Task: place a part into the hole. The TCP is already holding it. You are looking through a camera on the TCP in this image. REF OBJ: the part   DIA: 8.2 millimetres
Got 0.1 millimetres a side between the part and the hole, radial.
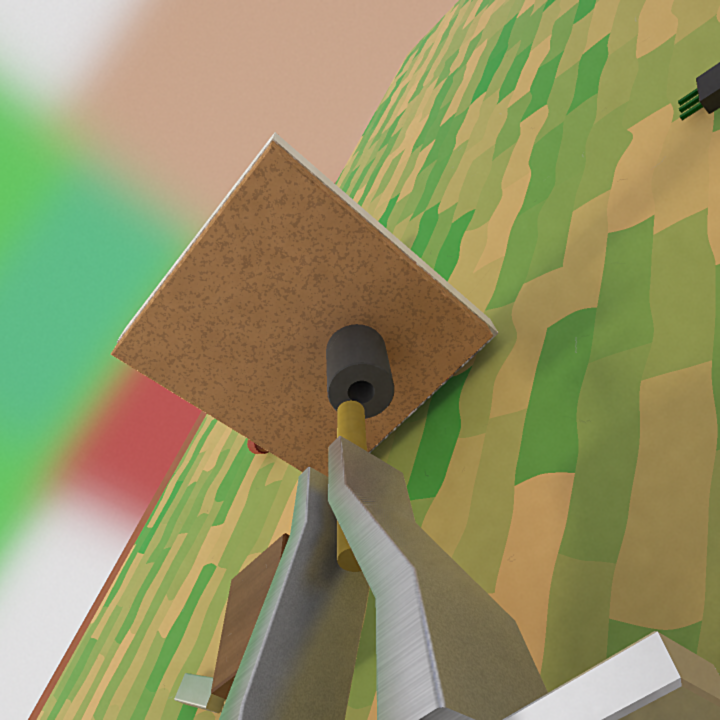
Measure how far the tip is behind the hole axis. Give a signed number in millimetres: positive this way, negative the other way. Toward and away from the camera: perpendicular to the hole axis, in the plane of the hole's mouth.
1.6
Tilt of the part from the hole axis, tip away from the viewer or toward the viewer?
Toward
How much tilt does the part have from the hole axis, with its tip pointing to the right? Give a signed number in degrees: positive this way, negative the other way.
2.1
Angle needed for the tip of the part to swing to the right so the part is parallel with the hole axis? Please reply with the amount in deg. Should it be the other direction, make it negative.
-2.1
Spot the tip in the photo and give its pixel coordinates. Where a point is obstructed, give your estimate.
(350, 411)
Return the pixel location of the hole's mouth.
(361, 392)
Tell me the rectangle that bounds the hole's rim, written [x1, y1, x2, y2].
[347, 380, 374, 403]
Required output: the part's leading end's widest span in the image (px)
27 px
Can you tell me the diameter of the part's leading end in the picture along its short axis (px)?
22 px
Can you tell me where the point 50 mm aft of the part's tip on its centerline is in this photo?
(355, 544)
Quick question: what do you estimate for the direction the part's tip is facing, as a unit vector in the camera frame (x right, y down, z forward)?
[-0.03, -0.53, 0.84]
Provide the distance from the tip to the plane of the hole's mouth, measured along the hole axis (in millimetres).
7.7 mm
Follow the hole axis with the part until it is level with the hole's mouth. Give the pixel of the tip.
(349, 397)
